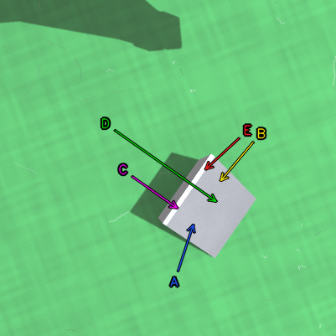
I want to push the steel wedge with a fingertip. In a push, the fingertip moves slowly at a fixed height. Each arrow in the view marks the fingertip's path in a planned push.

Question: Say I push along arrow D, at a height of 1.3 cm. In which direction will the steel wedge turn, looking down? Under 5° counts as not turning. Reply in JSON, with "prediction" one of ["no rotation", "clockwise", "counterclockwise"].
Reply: {"prediction": "clockwise"}
